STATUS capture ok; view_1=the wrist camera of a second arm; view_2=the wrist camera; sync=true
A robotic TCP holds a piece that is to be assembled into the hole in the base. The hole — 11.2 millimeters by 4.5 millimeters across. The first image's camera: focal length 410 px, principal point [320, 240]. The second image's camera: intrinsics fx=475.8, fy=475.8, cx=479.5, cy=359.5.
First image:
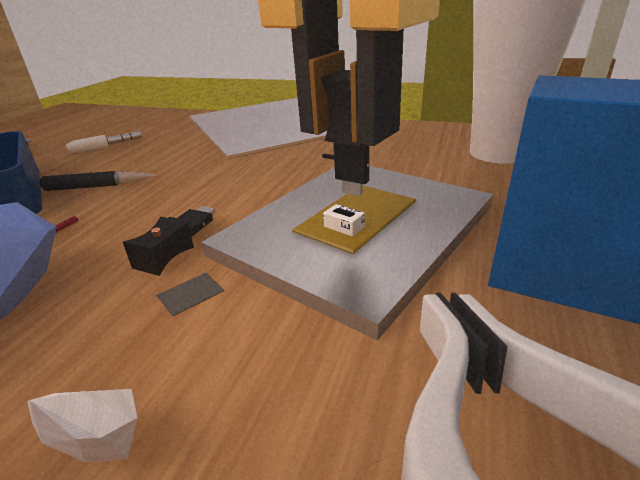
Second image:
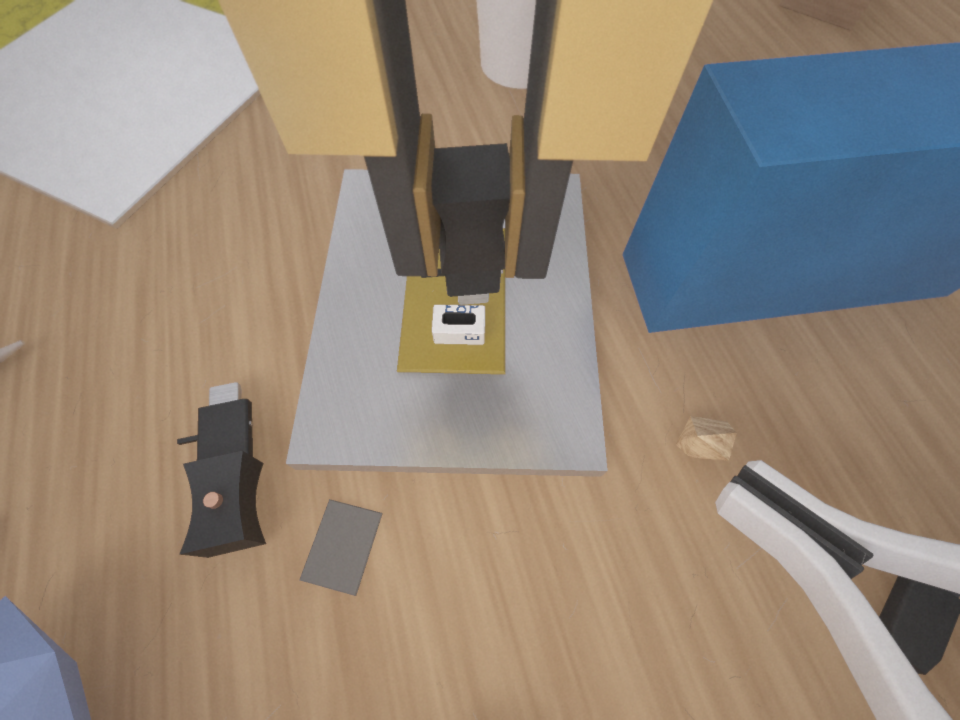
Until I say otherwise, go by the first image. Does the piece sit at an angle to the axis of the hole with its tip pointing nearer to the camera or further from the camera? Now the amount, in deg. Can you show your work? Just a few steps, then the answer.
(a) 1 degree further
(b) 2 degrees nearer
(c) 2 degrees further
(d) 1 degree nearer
Tip at [352, 193]
50 mm back along its center line: [349, 84]
If it were straight, that would be at [351, 84]
The difference has a component of 0.7 px nearer to the camera
At about 0.51 px/mm, that's 0.7 / 0.51 = 1.4 mm
Its upper end leans asin(1.4 / 50) = 2° that way, so its tip points further from the camera
Final answer: c

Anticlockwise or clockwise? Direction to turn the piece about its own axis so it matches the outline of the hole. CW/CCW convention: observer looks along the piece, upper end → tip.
Clockwise

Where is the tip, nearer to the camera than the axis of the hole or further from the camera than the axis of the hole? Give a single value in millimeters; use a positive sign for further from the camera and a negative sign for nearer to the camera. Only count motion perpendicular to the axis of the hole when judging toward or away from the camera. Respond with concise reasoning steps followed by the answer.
The first image: tip at [352, 193], hole at [343, 212]
The second image: tip at [473, 299], hole at [458, 318]
Let g be the gap along the axis, d the offset away from the first image's camera, and s the offset to the right in the first image
s ≈ 4.2 mm
In the first image it looks 9.1 mm out along the axis: 0.88 g + 0.47 d - 0.01 s = 9.1
In the second image it looks 5.1 mm across the axis (right is positive): -0.48 d + 0.88 s = 5.1
Solving: g = 12.0 mm, d = -2.9 mm
Final answer: -2.9

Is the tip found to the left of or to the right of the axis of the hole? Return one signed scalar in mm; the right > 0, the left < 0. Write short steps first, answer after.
Tip at [352, 193], hole at [343, 212]
Gap along the axis ≈ 11.9 mm
Pushed straight in, it lands at [352, 214]
Its miss has a component of 8.5 px to the right
Scale that way ≈ 2.01 px/mm
Offset = 8.5 / 2.01 = 4.2 mm
Final answer: 4.2

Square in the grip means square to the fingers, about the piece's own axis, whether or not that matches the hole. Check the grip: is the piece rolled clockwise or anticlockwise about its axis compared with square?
Anticlockwise
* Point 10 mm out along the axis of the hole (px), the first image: [343, 194]
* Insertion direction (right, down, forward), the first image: [0.05, 0.85, 0.53]
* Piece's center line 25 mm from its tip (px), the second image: [472, 252]
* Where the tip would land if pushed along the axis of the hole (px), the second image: [473, 318]
